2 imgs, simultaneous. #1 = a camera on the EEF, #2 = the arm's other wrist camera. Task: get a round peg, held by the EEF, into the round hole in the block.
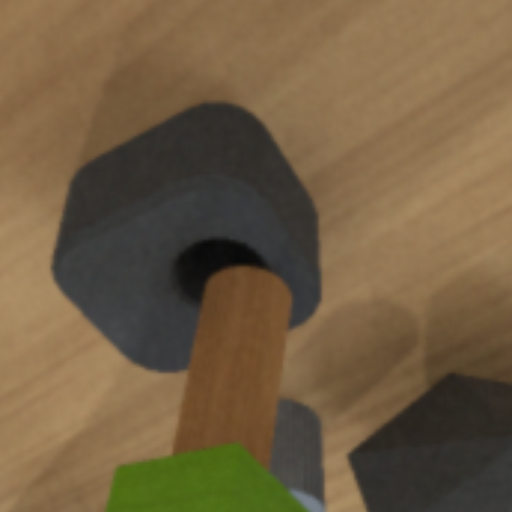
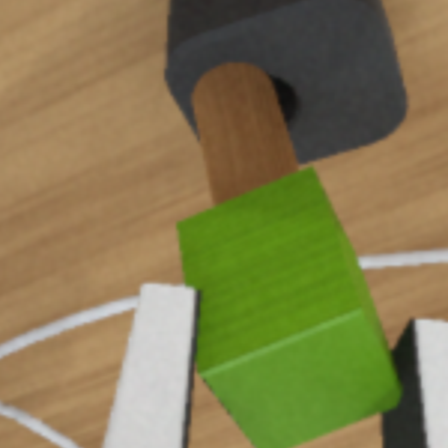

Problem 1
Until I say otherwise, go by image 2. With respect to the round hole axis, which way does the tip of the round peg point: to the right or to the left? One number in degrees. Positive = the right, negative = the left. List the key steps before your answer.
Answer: Tip at [233, 97]
50 mm back along its center line: [285, 296]
If it were straight, that would be at [239, 322]
The difference has a component of 46.3 px to the right
At about 7.01 px/mm, that's 46.3 / 7.01 = 6.6 mm
Its tail end leans asin(6.6 / 50) = 8° that way, so its tip points to the left
Final answer: -8
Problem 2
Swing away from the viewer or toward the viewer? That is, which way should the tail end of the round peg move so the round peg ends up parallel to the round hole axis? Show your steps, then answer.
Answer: Tip at [233, 97]
50 mm back along its center line: [285, 296]
If it were straight, that would be at [239, 322]
The difference has a component of 19.6 px toward the viewer
At about 4.21 px/mm, that's 19.6 / 4.21 = 4.7 mm
Its tail end leans asin(4.7 / 50) = 5° that way, so its tip points away from the viewer
Final answer: Away
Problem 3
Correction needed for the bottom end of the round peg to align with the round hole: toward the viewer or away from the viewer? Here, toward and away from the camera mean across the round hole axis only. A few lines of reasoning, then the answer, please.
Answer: Image 2: tip at [233, 97], round hole at [256, 108]
Image 1: tip at [248, 296], round hole at [219, 277]
Let g be the gap along the axis, d the offset away from image 2's camera, and s the offset to the right in image 2
s ≈ -4.2 mm
In image 2 it looks -2.2 mm out along the axis: 0.66 g + 0.75 d + 0.01 s = -2.2
In image 1 it looks 3.1 mm out along the axis: 0.66 g - 0.73 d + 0.18 s = 3.1
Solving: g = 1.3 mm, d = -4.1 mm
Final answer: Away
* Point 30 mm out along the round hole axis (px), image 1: [212, 410]
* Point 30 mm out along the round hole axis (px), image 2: [263, 228]
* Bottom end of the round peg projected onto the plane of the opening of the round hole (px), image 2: [233, 92]
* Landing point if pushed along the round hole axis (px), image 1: [248, 291]
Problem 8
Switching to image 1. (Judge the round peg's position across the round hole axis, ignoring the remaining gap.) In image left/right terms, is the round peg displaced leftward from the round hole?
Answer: No
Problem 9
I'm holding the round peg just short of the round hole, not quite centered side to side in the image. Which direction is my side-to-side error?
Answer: Rightward.
